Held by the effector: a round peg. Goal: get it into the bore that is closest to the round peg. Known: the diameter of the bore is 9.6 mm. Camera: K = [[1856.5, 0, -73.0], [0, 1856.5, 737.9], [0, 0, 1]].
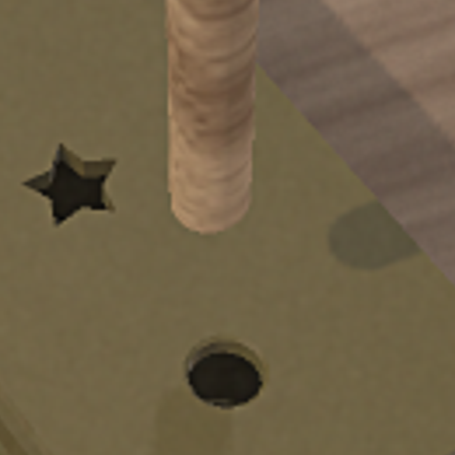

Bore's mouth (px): (226, 371)
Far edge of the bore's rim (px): (231, 338)
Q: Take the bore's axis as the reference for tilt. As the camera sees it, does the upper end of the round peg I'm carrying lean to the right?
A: No
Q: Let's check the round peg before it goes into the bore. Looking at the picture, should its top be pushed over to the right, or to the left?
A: Right
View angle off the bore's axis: 31 degrees
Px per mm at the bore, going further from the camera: 6.9
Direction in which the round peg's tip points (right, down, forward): [0.14, 0.33, 0.93]
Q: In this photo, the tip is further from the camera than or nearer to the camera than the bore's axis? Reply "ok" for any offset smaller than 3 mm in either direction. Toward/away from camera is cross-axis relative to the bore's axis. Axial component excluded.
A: Further
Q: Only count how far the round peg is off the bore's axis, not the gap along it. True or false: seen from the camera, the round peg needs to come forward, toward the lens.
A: True
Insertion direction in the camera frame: [0.06, 0.34, 0.94]
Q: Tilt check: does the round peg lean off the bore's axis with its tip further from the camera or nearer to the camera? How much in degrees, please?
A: 1 degree further
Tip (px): (210, 199)
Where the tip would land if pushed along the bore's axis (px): (196, 301)
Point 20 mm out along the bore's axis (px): (242, 280)
